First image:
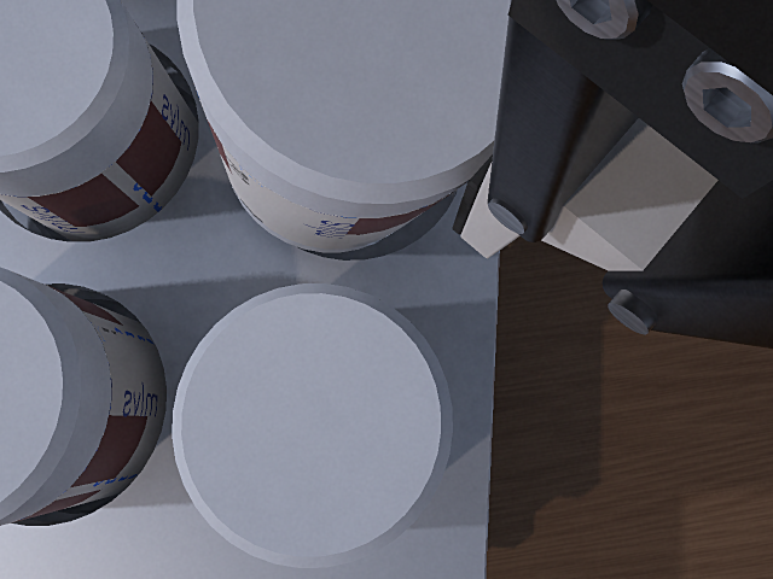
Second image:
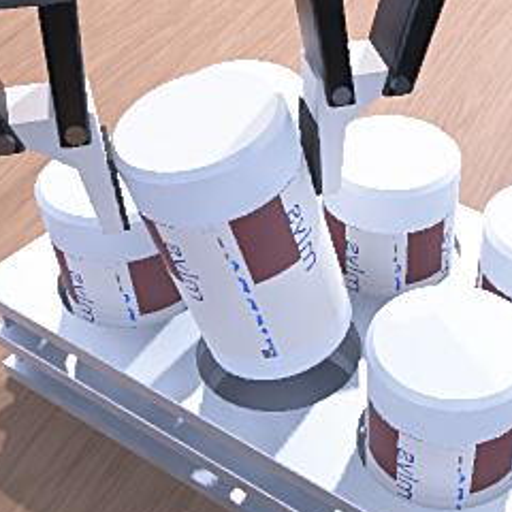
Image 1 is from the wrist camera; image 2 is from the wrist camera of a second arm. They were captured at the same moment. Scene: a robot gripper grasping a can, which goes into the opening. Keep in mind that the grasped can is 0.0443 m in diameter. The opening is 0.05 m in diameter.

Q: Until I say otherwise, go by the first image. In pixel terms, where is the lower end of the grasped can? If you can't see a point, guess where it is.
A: (330, 150)
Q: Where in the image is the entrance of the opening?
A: (352, 150)
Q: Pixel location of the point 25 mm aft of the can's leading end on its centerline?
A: (339, 120)
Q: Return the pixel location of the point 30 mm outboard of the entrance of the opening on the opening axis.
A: (344, 90)
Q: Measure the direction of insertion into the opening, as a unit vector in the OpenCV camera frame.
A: [0.00, 0.18, 0.98]
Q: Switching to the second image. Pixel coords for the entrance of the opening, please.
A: (279, 349)
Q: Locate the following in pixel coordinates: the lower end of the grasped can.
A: (281, 326)
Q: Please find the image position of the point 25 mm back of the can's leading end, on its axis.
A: (257, 268)
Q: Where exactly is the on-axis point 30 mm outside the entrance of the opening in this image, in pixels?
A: (271, 274)
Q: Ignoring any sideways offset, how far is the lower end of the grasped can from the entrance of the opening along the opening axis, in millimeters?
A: 4.7 mm
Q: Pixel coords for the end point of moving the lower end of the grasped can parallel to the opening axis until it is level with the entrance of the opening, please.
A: (282, 337)
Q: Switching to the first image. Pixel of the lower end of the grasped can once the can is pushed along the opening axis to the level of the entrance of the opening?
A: (331, 158)
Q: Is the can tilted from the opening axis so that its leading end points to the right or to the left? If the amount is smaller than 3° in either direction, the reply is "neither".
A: left
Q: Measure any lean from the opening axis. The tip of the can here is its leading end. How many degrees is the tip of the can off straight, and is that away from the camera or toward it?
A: 10°, away from the camera
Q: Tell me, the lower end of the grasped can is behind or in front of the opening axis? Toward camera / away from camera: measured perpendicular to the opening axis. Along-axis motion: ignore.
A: in front
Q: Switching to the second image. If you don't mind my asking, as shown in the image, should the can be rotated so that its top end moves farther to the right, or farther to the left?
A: Its top end should move 12° farther to the right.
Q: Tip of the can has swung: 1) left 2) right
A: 2
